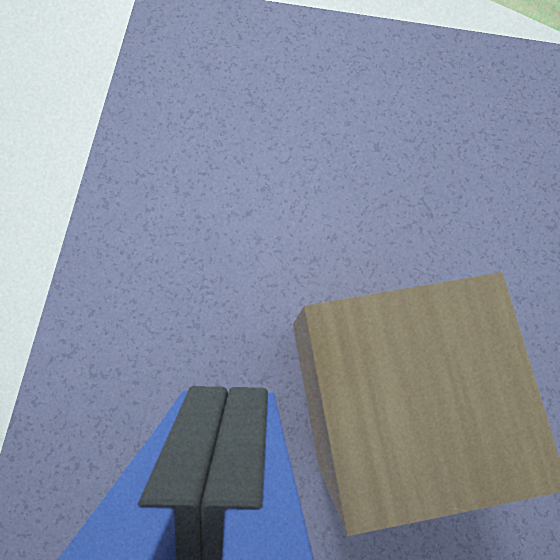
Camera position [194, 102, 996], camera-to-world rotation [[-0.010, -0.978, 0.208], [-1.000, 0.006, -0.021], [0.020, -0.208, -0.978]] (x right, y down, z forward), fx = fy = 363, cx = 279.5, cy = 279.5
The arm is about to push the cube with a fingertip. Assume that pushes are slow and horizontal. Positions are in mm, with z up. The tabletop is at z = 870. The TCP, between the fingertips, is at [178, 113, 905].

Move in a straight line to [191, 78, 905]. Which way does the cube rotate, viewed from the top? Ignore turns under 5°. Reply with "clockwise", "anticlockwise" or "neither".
clockwise

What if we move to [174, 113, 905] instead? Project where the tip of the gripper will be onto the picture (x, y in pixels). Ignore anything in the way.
[228, 444]

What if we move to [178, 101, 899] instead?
[279, 420]
